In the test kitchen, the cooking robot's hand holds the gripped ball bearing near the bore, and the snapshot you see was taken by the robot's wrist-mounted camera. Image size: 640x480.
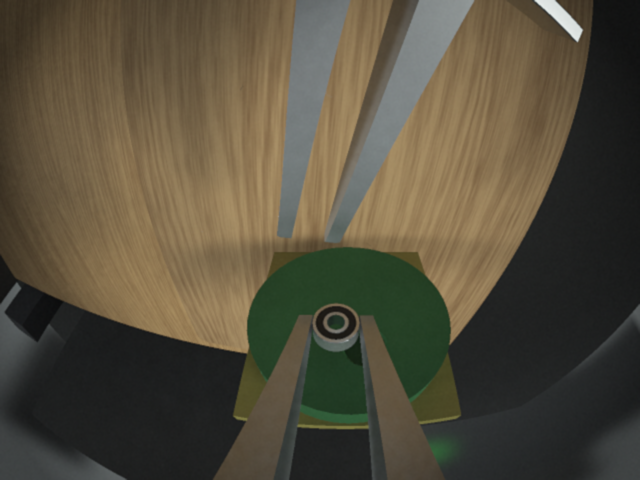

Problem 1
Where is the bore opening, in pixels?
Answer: [365, 345]
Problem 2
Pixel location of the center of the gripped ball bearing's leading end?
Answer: [335, 331]
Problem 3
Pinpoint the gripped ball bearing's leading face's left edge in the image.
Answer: [313, 328]
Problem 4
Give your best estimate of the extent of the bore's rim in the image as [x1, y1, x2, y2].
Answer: [344, 328, 386, 364]
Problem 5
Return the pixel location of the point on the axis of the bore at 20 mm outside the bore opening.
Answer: [369, 323]
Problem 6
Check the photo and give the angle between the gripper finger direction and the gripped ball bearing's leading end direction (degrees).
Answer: 63°
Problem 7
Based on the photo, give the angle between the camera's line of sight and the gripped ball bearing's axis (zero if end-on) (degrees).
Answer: 31°
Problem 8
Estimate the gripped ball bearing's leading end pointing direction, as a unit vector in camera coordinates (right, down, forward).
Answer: [0.04, 0.77, 0.64]
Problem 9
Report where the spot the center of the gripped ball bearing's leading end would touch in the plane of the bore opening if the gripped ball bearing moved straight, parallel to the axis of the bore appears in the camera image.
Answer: [335, 346]
